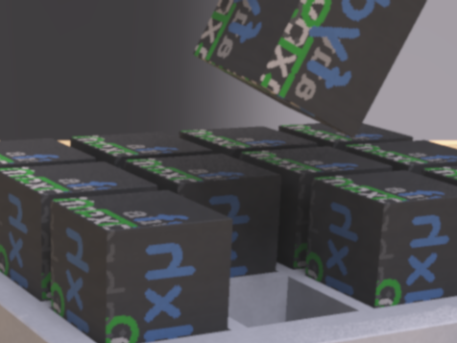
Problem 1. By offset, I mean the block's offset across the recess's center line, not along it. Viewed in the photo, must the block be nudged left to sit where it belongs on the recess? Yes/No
No
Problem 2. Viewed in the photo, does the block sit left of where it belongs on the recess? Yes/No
Yes
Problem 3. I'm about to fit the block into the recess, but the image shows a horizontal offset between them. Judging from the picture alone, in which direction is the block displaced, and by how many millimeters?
Left, 1.5 mm.
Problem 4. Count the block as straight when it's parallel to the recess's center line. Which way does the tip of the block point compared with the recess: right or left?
Left
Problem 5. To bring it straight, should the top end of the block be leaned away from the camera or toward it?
Lean it 10 degrees toward the camera.
